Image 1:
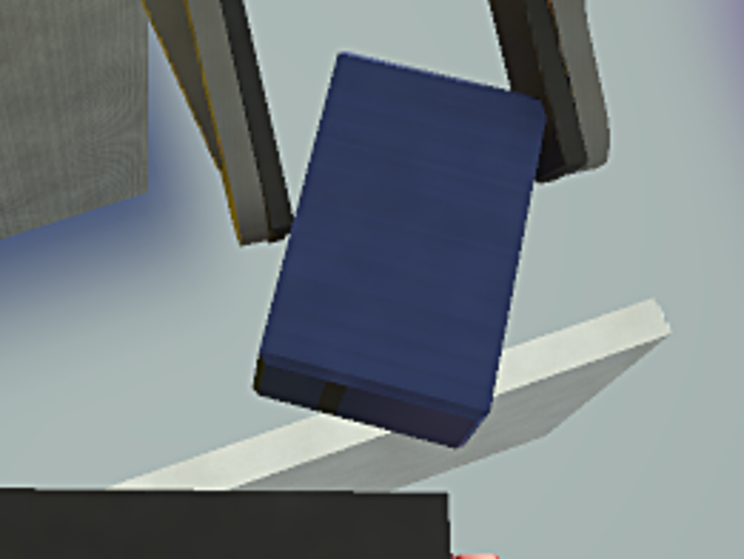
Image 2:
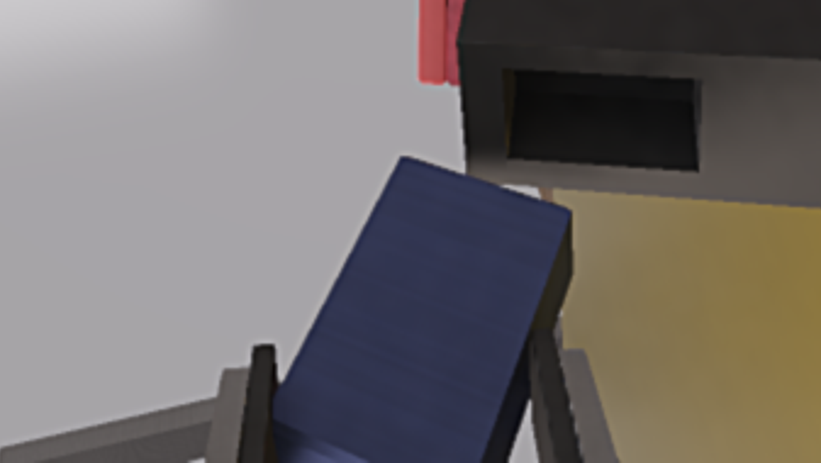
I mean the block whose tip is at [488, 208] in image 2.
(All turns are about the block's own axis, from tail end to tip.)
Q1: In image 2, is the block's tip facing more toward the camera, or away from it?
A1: Away

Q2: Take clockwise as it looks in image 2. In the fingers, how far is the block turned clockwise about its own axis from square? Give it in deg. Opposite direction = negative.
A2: -5

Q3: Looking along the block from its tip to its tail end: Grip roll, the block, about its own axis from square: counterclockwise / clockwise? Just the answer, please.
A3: Clockwise

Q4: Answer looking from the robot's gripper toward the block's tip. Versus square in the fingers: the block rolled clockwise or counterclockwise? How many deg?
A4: Counterclockwise, 5°

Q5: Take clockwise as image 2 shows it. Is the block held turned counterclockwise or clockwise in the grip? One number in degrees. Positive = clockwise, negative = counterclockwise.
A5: -5
